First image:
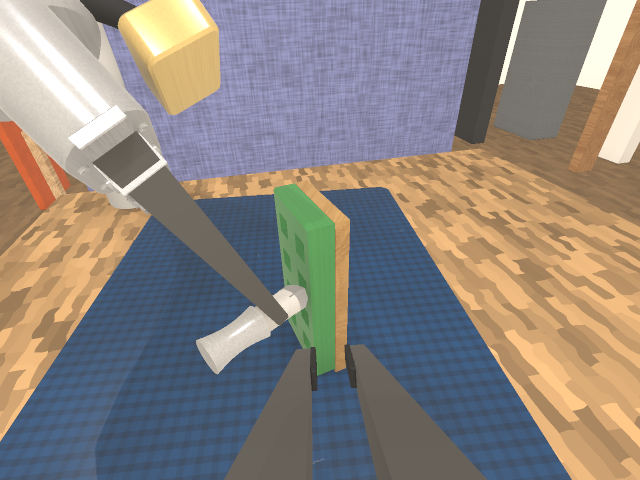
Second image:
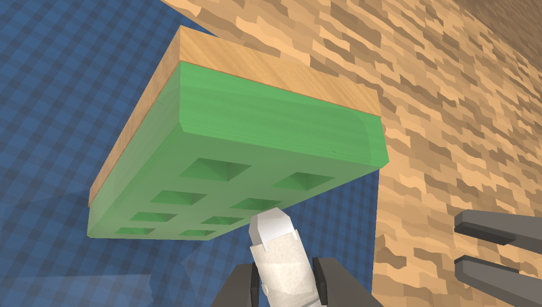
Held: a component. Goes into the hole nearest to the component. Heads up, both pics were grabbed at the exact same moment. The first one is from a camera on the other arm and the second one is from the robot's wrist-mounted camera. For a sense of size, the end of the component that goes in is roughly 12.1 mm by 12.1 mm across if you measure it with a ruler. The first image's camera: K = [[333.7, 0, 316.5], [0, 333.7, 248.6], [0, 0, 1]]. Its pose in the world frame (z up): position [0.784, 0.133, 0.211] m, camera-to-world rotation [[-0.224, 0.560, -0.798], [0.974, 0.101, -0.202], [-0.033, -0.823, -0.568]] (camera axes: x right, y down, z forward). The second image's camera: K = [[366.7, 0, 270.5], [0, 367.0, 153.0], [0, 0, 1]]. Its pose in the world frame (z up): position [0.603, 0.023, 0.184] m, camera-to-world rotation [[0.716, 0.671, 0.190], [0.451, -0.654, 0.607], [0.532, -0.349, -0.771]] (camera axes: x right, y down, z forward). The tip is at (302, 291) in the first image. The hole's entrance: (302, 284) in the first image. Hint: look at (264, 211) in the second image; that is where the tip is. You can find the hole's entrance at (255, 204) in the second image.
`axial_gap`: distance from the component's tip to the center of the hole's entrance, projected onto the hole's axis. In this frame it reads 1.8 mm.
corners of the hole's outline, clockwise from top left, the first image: (297, 269), (306, 282), (307, 299), (299, 286)
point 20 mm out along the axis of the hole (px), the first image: (271, 293)
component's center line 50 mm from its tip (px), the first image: (231, 340)
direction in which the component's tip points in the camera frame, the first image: [0.72, -0.43, 0.55]
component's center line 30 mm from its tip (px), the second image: (294, 295)
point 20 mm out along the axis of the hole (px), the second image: (259, 265)
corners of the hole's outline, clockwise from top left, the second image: (228, 208), (247, 197), (283, 201), (262, 210)
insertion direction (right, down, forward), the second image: [-0.07, -0.93, 0.37]
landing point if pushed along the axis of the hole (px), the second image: (263, 206)
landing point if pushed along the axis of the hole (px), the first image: (305, 290)

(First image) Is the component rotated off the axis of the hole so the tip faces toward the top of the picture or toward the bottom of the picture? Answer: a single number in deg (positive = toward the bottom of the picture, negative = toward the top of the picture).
-15

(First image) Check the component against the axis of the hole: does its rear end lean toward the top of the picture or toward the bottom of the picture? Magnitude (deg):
down, 15°

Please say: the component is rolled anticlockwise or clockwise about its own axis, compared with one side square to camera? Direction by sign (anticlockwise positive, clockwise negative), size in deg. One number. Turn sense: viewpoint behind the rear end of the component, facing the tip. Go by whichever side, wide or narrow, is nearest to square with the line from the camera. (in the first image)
-34

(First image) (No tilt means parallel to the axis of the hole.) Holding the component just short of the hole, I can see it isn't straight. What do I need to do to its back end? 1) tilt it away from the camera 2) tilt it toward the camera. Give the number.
1

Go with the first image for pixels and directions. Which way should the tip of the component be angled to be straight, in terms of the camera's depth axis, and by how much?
Toward the camera, 14°

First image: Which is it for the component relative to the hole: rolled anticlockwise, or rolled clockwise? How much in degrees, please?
anticlockwise, 16°

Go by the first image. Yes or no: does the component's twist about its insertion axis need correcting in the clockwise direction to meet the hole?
Yes

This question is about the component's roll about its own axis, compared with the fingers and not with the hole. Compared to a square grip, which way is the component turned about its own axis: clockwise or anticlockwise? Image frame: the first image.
clockwise

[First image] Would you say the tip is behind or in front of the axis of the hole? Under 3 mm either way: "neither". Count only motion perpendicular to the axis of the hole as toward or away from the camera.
neither

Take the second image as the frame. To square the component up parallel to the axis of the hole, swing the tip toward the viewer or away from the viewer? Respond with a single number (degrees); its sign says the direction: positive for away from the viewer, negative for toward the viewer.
12

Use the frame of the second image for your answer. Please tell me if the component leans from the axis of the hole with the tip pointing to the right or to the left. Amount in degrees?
left, 16°

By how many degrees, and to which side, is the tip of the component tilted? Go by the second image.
16° to the left
